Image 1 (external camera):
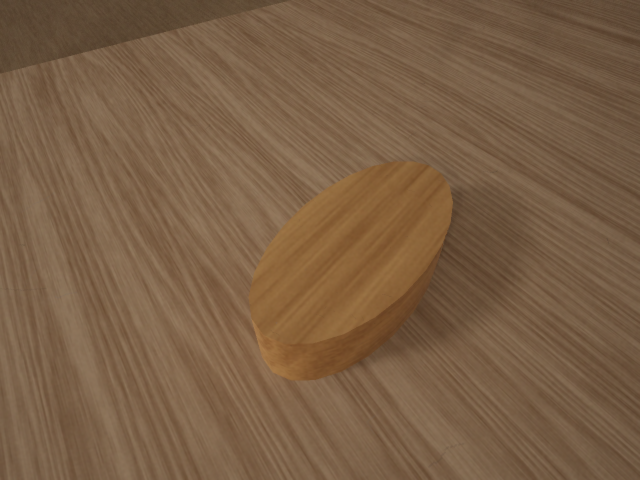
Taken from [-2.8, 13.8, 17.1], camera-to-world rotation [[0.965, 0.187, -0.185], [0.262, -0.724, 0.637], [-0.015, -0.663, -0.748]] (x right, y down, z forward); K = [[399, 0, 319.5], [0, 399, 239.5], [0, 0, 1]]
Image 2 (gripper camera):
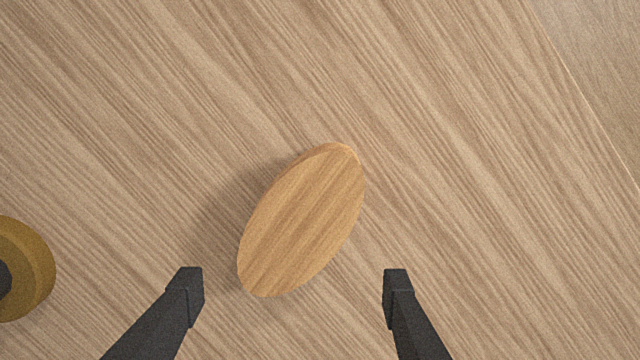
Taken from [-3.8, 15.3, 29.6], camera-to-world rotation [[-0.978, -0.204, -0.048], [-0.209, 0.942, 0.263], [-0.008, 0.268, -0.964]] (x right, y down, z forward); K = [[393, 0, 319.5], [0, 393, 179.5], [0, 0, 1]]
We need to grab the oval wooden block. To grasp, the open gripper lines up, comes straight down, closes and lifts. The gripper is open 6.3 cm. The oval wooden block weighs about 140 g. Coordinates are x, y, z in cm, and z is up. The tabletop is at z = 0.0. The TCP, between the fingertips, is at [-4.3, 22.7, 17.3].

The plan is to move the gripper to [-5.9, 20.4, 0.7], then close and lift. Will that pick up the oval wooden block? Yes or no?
No
